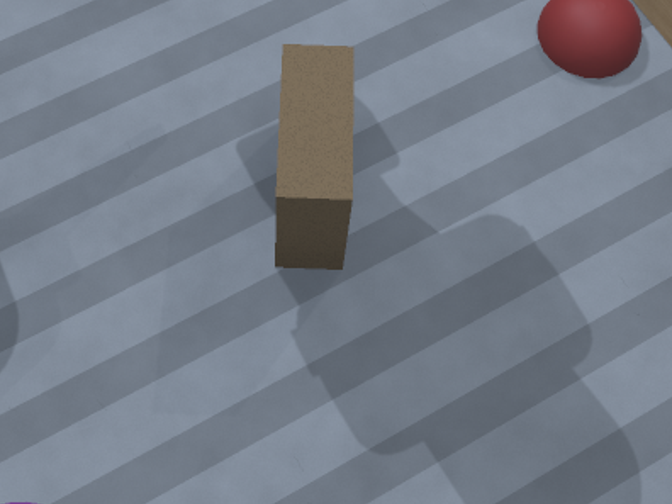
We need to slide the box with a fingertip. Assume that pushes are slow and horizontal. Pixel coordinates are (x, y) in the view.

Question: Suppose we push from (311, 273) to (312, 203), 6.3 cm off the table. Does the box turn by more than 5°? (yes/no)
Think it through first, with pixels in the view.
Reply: In the view, it goes mostly up.
The center of mass is at (313, 160). Projected to the push's height, it's at (314, 143).
The push's line passes through the center of mass.
Pushing up, through the center of mass, slides it with almost no turn.
Answer: no
